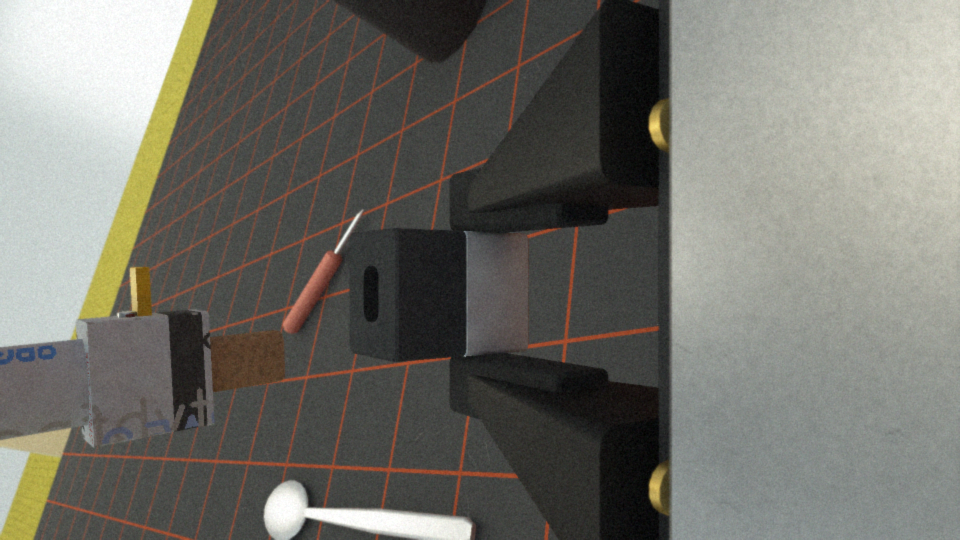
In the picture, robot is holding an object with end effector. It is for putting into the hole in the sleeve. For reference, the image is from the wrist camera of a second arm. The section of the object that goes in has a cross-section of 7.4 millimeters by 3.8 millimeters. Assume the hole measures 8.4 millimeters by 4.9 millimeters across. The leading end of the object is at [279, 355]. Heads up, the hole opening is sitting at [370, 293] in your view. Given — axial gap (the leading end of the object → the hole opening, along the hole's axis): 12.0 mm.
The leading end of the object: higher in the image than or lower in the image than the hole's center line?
Lower
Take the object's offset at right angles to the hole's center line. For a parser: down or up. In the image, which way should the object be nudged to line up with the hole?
up
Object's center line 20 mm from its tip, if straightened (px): [126, 365]
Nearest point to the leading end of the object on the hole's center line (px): [292, 295]
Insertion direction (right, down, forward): [0.82, 0.00, 0.58]
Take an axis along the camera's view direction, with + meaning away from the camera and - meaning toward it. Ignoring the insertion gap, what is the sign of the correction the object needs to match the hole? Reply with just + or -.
-
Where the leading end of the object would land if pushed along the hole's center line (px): [354, 349]
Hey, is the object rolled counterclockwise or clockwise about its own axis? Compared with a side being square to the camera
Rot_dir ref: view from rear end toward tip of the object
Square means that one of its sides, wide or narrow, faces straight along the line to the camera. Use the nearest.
Clockwise
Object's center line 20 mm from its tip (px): [129, 375]
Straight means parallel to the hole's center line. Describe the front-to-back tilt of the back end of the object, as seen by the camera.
Leaning toward the camera
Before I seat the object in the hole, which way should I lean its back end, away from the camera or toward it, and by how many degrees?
Away from the camera, by 4 degrees.
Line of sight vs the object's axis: 66 deg
